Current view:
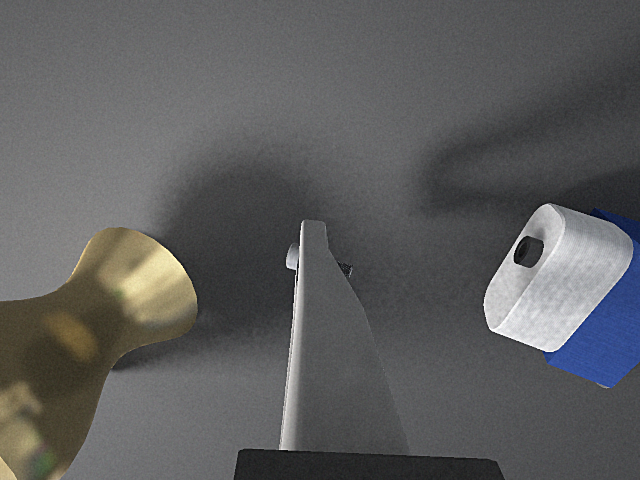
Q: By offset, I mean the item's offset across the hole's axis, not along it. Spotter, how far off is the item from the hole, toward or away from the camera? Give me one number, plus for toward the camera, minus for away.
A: +7.6 mm
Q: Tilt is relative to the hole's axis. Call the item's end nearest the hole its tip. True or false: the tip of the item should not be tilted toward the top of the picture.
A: True
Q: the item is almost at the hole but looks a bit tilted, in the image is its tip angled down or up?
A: its tip is angled up.
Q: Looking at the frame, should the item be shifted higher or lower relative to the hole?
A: Higher
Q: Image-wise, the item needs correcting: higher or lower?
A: Higher
